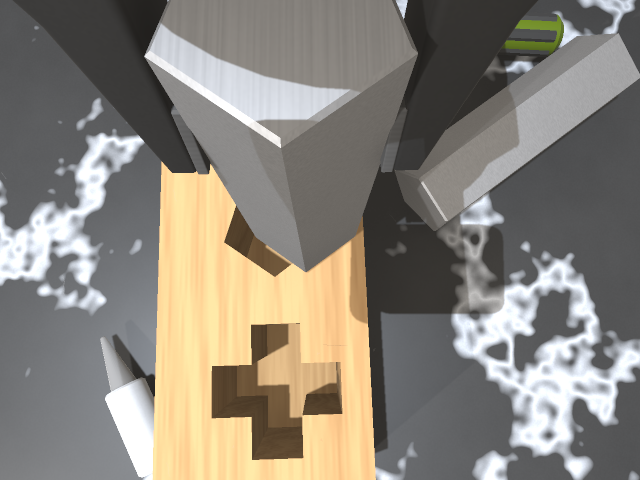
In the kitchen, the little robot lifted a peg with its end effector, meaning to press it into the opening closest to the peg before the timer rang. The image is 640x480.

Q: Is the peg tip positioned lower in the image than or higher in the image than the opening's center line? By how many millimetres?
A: 0.7 mm higher

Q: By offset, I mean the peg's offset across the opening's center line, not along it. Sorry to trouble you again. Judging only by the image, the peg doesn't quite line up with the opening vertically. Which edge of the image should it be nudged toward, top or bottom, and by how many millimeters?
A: Bottom, 0.7 mm

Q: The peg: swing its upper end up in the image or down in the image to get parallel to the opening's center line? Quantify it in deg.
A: 2 degrees down

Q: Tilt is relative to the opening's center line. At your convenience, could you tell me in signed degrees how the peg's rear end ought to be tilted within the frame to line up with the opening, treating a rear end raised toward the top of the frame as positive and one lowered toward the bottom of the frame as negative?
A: -2°

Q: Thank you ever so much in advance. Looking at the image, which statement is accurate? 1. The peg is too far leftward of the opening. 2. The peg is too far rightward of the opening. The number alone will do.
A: 2

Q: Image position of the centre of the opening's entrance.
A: [274, 224]

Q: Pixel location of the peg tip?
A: [305, 221]

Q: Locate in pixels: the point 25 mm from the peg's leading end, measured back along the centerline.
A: [303, 202]

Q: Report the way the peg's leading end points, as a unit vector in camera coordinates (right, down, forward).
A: [0.00, 0.21, 0.98]

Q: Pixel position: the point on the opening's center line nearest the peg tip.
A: [273, 223]

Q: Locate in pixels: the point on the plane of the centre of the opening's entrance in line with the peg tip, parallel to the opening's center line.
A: [305, 222]

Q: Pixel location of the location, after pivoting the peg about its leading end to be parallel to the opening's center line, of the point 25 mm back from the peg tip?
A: [303, 204]
